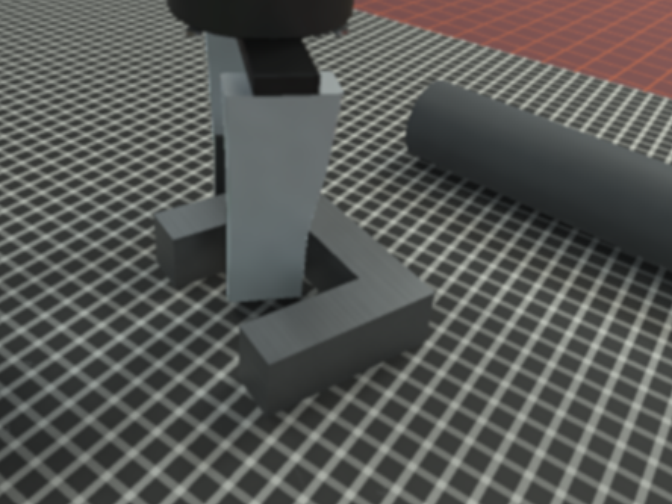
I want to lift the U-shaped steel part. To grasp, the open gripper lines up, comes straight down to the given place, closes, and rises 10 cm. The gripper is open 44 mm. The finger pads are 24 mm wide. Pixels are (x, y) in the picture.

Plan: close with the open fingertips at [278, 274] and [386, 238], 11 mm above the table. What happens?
It's held firmly, and lifts cleanly.
